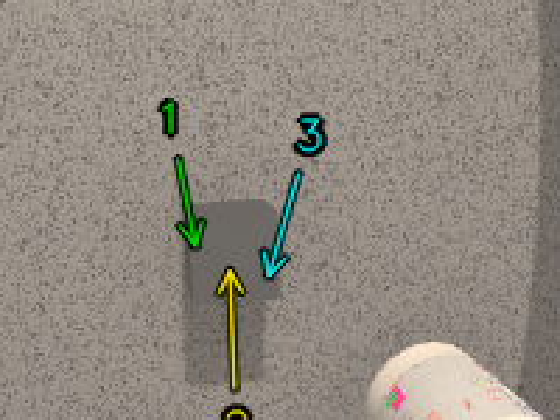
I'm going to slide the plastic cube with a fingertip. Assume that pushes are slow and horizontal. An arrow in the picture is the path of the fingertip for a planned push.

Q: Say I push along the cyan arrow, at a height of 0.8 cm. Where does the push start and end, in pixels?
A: From (298, 173) to (268, 276)

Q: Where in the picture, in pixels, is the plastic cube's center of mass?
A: (230, 249)

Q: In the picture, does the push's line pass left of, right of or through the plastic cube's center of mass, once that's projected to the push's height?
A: Right of it

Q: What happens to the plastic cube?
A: It slides, and turns clockwise by about 10° (seen from above).
